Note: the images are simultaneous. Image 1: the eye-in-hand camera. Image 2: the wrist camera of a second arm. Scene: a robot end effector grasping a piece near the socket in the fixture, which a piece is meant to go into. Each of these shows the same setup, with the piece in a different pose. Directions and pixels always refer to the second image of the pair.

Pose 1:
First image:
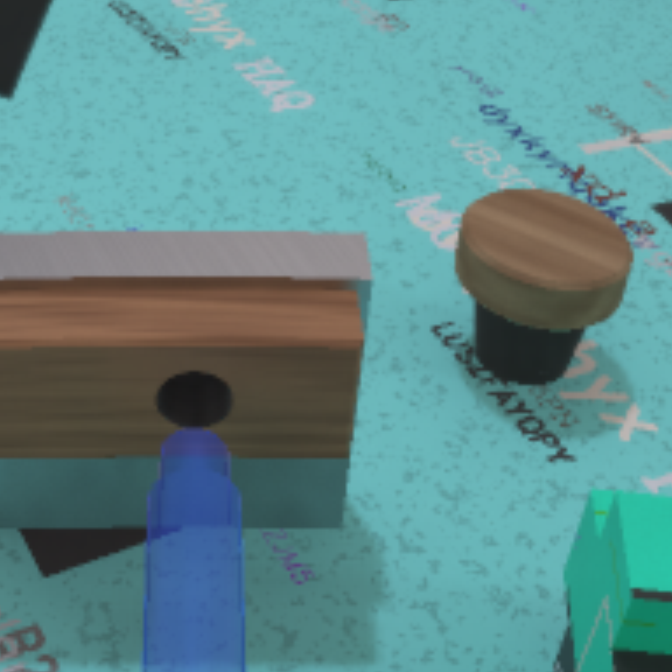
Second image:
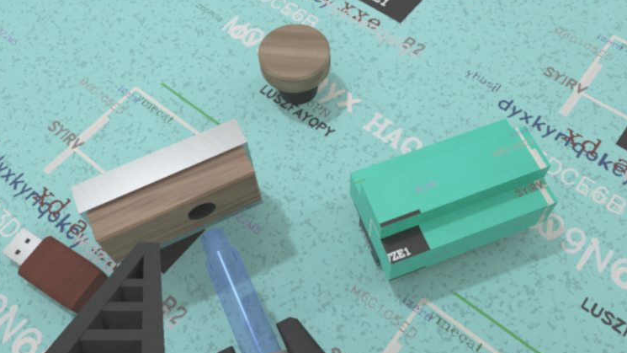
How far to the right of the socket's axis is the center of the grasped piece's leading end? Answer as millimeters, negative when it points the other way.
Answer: 0
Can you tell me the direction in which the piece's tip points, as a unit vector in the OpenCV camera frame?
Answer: [-0.44, -0.76, 0.48]

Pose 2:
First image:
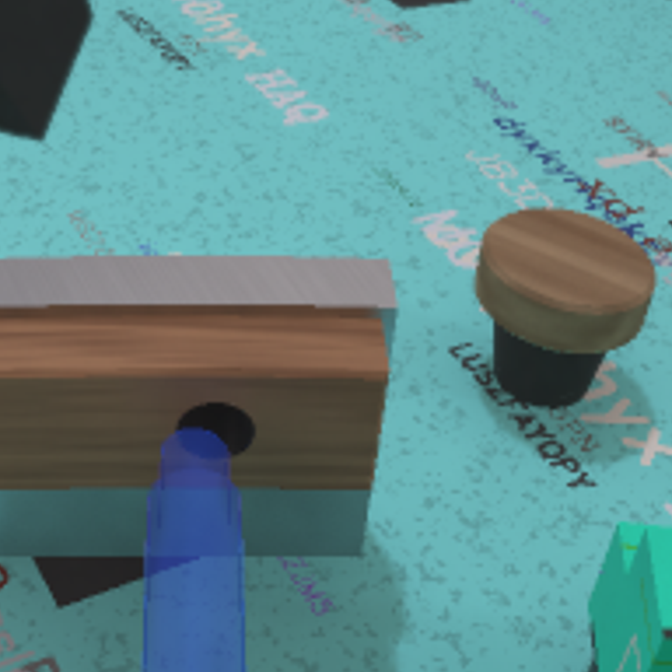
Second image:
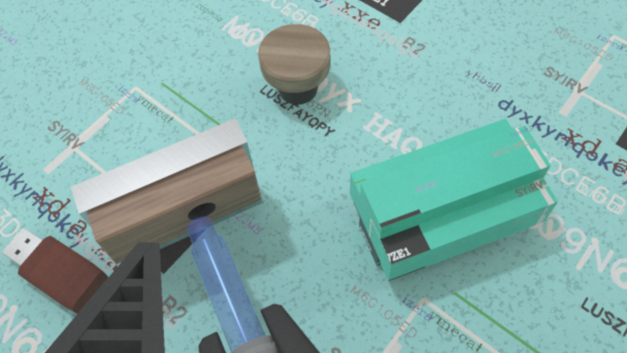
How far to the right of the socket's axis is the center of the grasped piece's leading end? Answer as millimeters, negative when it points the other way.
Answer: -3
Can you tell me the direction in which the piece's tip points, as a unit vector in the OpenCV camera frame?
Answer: [-0.44, -0.76, 0.48]

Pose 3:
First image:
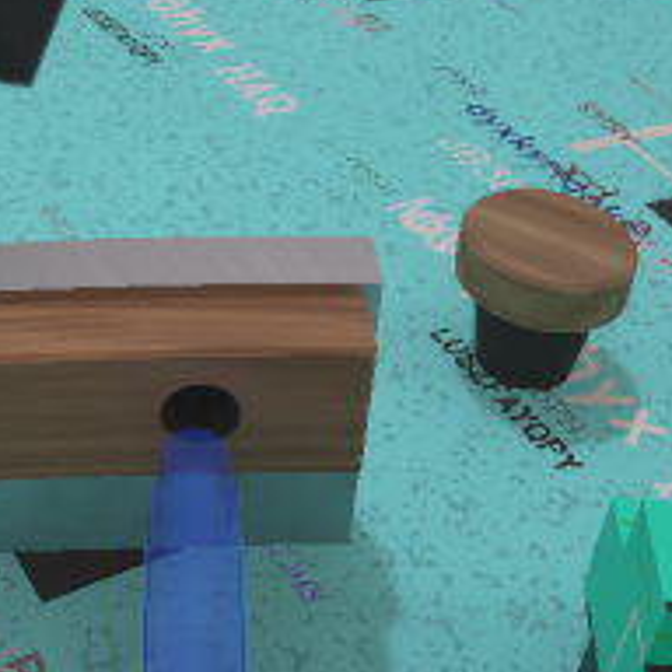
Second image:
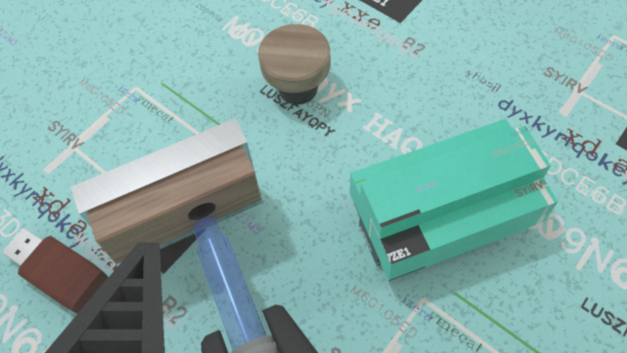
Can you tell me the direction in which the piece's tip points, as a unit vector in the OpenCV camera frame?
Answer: [-0.41, -0.78, 0.48]
